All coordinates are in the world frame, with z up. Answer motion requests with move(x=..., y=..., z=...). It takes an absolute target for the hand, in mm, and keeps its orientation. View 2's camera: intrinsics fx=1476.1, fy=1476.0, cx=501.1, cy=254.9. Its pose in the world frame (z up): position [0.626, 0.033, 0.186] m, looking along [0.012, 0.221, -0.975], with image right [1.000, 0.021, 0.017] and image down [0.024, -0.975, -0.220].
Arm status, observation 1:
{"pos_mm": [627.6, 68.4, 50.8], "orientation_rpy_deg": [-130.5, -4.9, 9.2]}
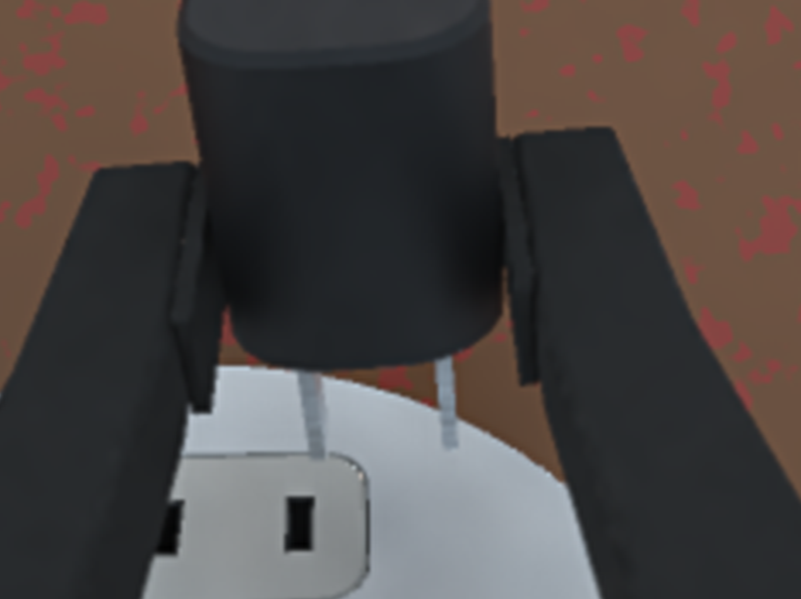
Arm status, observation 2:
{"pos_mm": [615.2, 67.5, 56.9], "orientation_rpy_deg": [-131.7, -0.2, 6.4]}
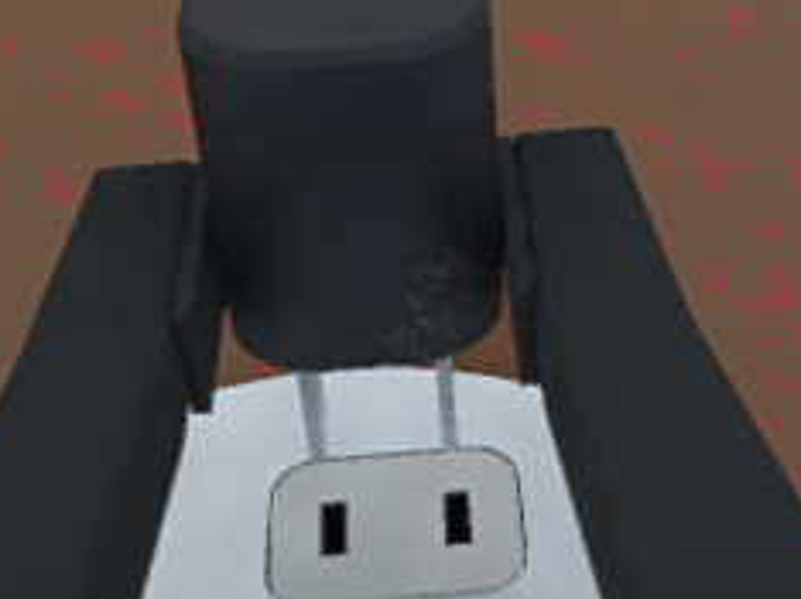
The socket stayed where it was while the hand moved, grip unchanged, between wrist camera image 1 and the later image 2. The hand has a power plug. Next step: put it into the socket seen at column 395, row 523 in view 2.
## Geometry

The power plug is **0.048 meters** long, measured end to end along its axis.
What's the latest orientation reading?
[-131.7, -0.2, 6.4]
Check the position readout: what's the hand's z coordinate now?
56.9 mm
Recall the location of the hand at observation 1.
[627.6, 68.4, 50.8]
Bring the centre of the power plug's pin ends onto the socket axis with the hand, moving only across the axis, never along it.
move(x=615.2, y=67.4, z=57.0)
